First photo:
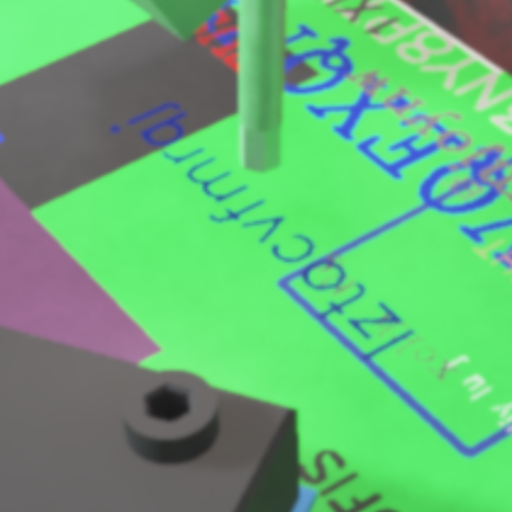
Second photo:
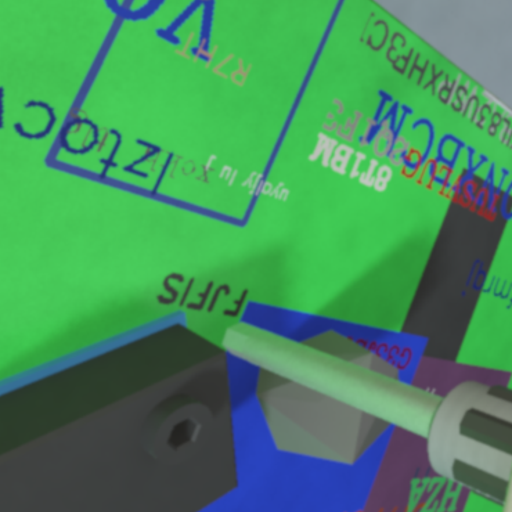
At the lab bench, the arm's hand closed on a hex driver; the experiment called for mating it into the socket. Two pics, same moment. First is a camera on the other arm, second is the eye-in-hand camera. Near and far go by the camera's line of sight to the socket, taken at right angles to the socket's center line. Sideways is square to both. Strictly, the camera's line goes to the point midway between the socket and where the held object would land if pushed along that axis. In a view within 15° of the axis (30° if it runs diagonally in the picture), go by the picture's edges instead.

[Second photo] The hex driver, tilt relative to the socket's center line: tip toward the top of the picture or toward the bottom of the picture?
down

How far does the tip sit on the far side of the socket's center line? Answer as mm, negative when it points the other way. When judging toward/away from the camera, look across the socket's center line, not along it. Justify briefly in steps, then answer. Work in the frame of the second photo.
The second photo: tip at [235, 337], socket at [184, 433]
The first photo: tip at [260, 164], socket at [169, 403]
Let g be the gap along the axis, d the offset away from the second photo's camera, and s the offset downward in the second photo
s ≈ -28.3 mm
In the second photo it looks -6.4 mm out along the axis: 0.68 g + 0.73 d + 0.06 s = -6.4
In the first photo it looks 44.9 mm out along the axis: 0.68 g - 0.73 d - 0.09 s = 44.9
Solving: g = 27.7 mm, d = -32.2 mm
Final answer: -32.2

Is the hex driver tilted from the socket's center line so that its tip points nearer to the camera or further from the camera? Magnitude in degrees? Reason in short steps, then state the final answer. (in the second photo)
If it were straight, the hex driver would be seen about 42° from end-on
It's seen about 38° from end-on
Its back end leans 42 - 38 = 4° nearer to the camera, so its tip points further from the camera
Final answer: further, 4°
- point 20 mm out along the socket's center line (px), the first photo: [159, 331]
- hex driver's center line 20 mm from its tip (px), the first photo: [261, 71]
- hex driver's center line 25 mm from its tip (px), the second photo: [293, 360]
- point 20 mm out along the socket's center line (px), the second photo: [221, 461]
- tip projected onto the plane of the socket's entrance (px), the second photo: [179, 305]
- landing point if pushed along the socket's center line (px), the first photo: [264, 268]

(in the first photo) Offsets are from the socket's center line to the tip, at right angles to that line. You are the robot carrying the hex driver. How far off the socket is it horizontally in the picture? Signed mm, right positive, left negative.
+22.0 mm

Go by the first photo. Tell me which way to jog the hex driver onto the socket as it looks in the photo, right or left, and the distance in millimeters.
Left, 22.0 millimeters

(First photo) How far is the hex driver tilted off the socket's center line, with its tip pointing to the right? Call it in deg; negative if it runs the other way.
-3
